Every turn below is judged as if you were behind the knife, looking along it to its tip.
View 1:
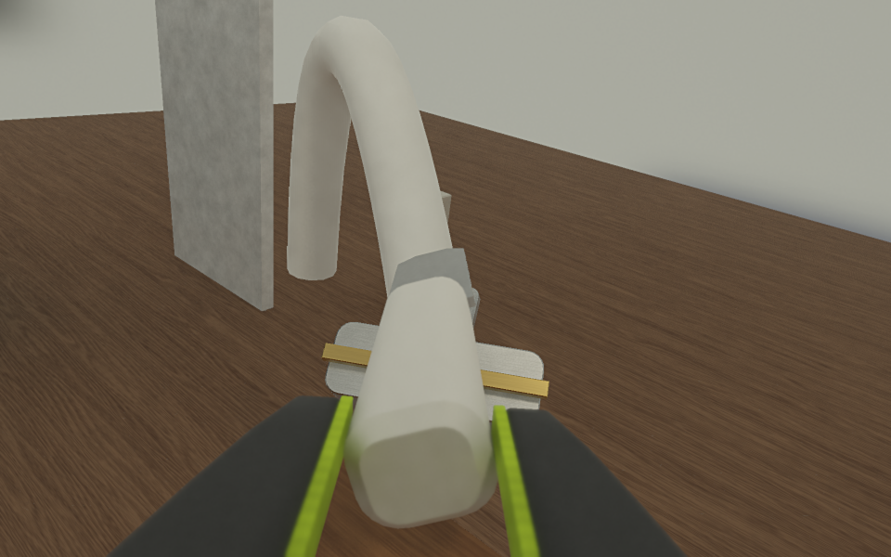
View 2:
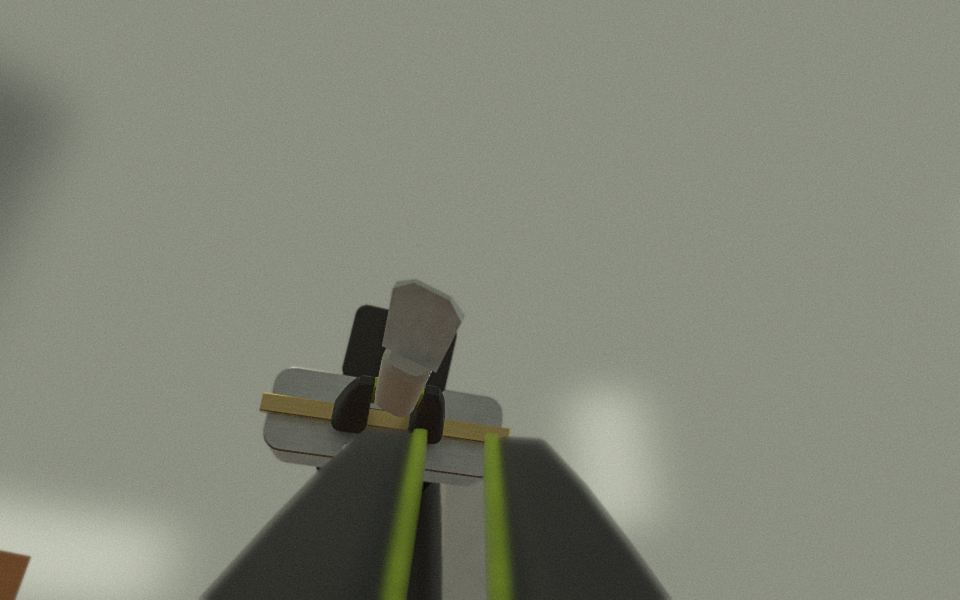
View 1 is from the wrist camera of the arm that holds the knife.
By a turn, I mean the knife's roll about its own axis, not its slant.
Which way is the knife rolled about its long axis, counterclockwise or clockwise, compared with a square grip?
counterclockwise
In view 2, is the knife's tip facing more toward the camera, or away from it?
toward
